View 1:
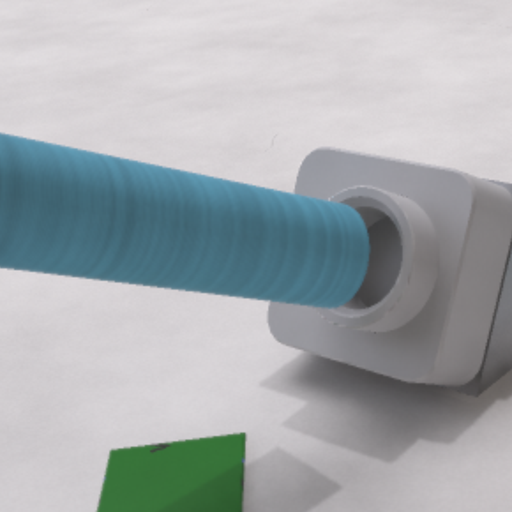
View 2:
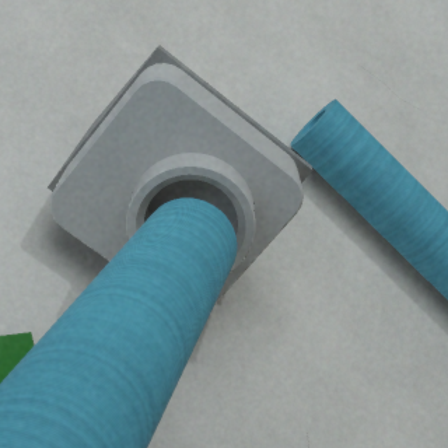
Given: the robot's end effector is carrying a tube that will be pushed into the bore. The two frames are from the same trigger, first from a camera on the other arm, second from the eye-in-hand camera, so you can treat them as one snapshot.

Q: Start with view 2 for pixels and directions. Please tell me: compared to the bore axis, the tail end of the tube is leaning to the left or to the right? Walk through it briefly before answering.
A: Leading end at (189, 244)
50 mm back along its center line: (134, 327)
If it were straight, that would be at (180, 348)
The difference has a component of 47.2 px to the left
At about 5.31 px/mm, that's 47.2 / 5.31 = 8.9 mm
Its tail end leans asin(8.9 / 50) = 10° that way, so its leading end points to the right
Final answer: Left
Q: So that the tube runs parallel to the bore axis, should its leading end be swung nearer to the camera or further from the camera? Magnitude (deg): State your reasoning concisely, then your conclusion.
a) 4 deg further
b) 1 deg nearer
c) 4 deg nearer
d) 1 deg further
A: Leading end at (189, 244)
50 mm back along its center line: (134, 327)
If it were straight, that would be at (180, 348)
The difference has a component of 14.6 px nearer to the camera
At about 4.68 px/mm, that's 14.6 / 4.68 = 3.1 mm
Its tail end leans asin(3.1 / 50) = 4° that way, so its leading end points further from the camera
Final answer: c
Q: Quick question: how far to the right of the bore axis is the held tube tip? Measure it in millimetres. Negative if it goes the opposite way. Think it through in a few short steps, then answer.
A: Leading end at (189, 244), bore at (190, 226)
Gap along the axis ≈ 8.5 mm
Pushed straight in, it lands at (190, 231)
Its miss has a component of 0.5 px to the right
Scale that way ≈ 3.93 px/mm
Offset = 0.5 / 3.93 = 0.1 mm
Final answer: 0.1
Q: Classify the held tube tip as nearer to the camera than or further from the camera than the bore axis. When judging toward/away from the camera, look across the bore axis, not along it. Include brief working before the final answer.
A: View 2: leading end at (189, 244), bore at (190, 226)
View 1: leading end at (333, 256), bore at (354, 256)
Let g be the gap along the axis, d the offset away from view 2's camera, and s the offset to the right in view 2
s ≈ 0.1 mm
In view 2 it looks 4.3 mm out along the axis: 0.38 g + 0.93 d = 4.3
In view 1 it looks 4.7 mm out along the axis: 0.62 g - 0.43 d - 0.66 s = 4.7
Solving: g = 8.5 mm, d = 1.2 mm
Final answer: Further
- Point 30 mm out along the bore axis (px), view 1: (268, 237)
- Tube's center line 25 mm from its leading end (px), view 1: (243, 241)
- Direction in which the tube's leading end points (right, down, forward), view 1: [0.69, 0.05, 0.72]
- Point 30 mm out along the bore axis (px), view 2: (186, 277)
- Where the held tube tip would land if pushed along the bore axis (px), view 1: (356, 261)
